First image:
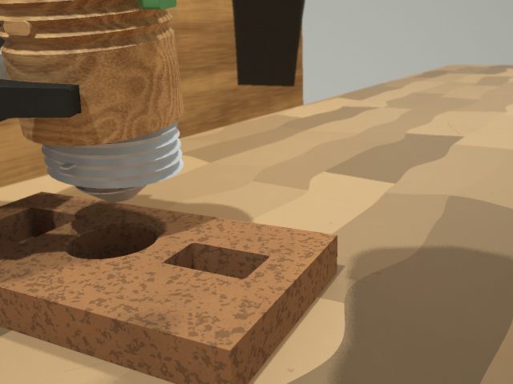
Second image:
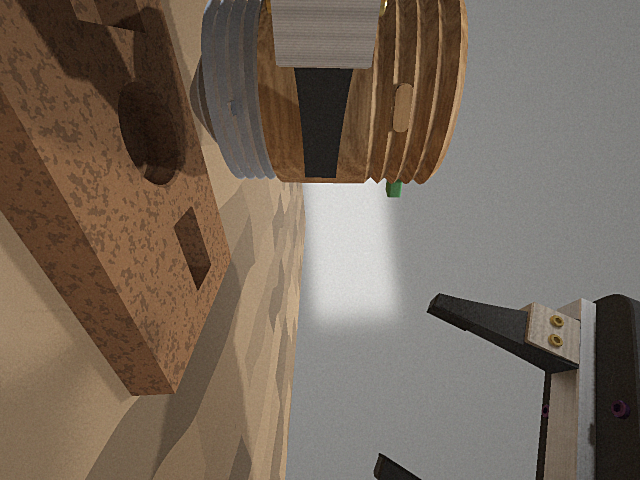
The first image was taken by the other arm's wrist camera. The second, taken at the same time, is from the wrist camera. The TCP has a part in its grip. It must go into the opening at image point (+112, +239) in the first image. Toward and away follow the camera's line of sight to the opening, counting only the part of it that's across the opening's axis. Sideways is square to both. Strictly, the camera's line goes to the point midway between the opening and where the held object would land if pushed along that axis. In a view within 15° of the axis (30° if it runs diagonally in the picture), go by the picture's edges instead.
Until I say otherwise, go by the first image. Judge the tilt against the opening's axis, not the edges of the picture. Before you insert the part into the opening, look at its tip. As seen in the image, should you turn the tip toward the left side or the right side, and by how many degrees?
The left side, 3 degrees
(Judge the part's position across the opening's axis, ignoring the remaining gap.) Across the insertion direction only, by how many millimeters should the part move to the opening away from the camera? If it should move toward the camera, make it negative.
-17.0 mm
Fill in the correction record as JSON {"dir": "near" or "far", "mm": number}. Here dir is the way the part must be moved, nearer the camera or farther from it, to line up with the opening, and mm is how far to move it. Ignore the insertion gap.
{"dir": "near", "mm": 17.0}
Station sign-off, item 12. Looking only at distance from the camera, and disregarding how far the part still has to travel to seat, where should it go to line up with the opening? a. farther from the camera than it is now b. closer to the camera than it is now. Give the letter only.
b
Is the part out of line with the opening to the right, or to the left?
right
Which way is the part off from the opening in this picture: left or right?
right
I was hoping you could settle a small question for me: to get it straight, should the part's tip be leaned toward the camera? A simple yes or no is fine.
Yes
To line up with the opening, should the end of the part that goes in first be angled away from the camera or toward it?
toward
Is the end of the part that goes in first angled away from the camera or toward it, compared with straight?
away
